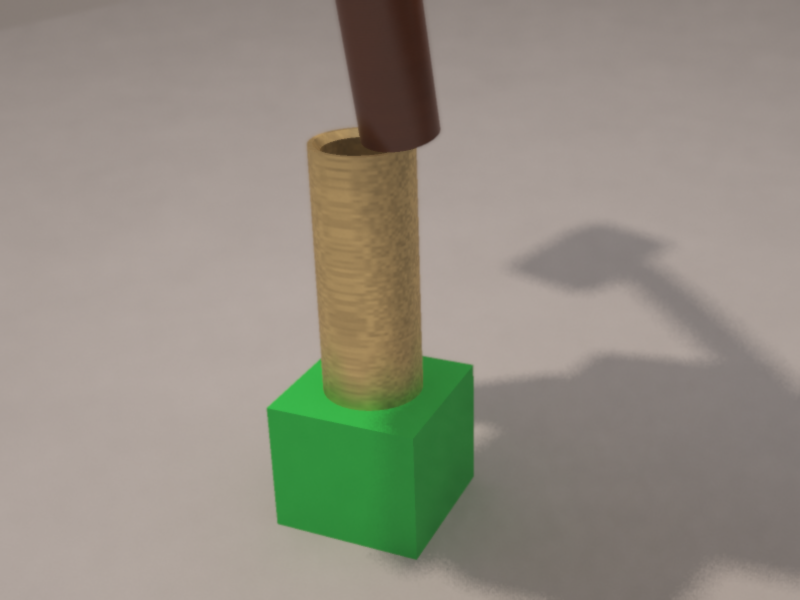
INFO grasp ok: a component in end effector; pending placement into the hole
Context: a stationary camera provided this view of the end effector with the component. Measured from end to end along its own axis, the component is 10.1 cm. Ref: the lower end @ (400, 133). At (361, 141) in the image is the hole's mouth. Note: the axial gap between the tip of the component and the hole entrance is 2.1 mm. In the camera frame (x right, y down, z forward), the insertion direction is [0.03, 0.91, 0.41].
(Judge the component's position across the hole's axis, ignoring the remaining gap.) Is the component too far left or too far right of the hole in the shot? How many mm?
Right, 10 mm
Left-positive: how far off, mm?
-10 mm
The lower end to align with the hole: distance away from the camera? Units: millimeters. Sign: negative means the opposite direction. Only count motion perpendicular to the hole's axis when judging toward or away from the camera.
2
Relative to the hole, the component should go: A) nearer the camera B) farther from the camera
B
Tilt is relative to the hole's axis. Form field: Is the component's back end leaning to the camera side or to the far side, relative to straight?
The back end leans 9° to the camera side.
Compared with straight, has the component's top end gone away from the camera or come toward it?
Toward
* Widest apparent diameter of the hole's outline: 84 px
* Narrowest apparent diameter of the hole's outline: 23 px
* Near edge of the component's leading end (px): (402, 151)
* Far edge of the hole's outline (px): (361, 129)
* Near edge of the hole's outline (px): (361, 153)
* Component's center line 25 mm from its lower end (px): (384, 36)
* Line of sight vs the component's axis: 66°
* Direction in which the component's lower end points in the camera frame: [0.15, 0.83, 0.54]
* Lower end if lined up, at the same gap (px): (361, 133)
